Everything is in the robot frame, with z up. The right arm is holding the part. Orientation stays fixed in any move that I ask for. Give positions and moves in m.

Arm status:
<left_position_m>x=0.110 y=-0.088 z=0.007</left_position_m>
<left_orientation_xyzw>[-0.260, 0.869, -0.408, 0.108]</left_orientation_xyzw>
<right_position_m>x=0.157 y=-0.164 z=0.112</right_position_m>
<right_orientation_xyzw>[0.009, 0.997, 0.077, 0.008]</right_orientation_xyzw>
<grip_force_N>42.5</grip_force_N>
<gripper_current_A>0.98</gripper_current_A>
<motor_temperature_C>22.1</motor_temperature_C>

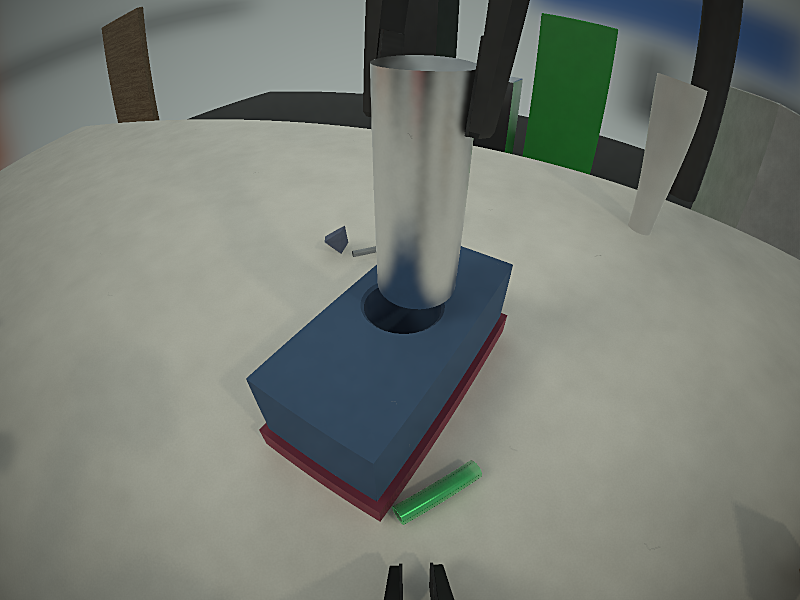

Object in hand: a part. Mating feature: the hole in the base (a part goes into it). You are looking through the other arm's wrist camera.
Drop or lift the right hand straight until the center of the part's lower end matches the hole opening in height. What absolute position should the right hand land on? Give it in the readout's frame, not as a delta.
x=0.157 y=-0.164 z=0.102
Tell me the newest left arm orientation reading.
[-0.260, 0.869, -0.408, 0.108]
